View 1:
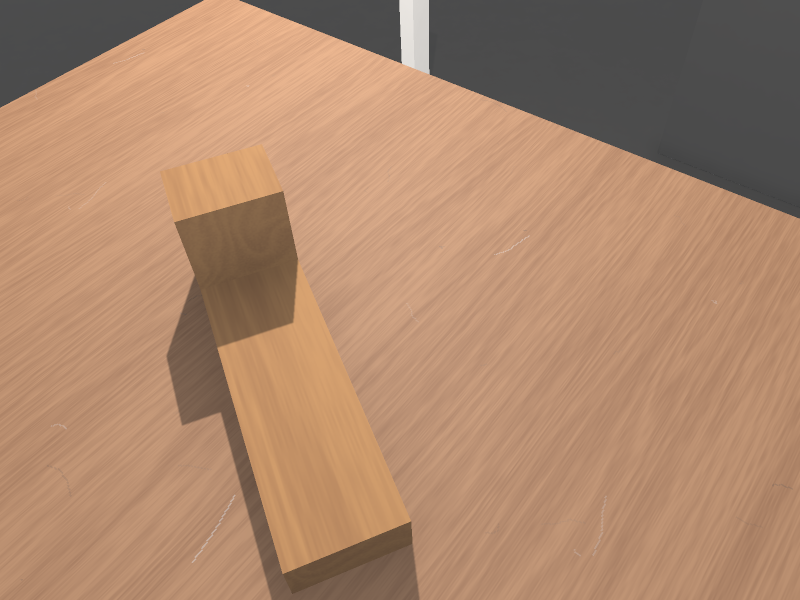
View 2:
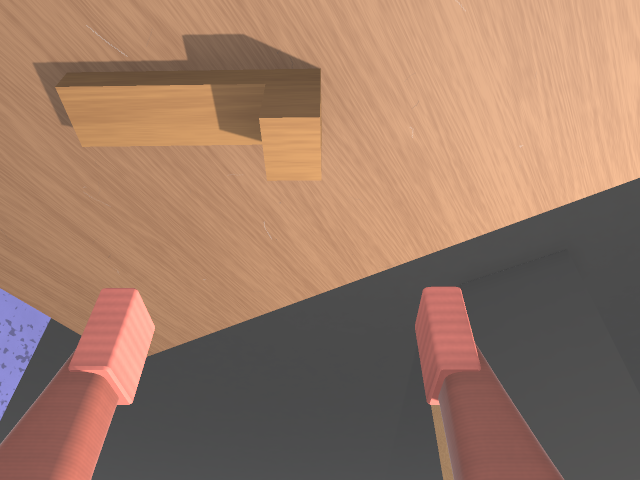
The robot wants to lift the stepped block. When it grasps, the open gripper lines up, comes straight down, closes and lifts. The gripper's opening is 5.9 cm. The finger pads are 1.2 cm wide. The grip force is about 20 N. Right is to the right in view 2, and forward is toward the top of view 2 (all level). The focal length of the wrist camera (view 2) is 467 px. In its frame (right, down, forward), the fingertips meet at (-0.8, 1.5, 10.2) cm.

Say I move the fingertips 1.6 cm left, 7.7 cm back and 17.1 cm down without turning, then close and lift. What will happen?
It's held firmly, and lifts cleanly.

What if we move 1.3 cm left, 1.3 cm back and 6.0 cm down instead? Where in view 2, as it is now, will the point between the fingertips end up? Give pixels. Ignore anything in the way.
(256, 182)

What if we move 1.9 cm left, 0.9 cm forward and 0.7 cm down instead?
(192, 257)

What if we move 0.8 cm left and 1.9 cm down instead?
(255, 243)

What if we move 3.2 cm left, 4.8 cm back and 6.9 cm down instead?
(218, 236)

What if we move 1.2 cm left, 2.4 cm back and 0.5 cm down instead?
(243, 346)

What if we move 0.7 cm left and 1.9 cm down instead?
(259, 244)

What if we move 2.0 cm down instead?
(287, 242)

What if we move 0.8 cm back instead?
(284, 329)
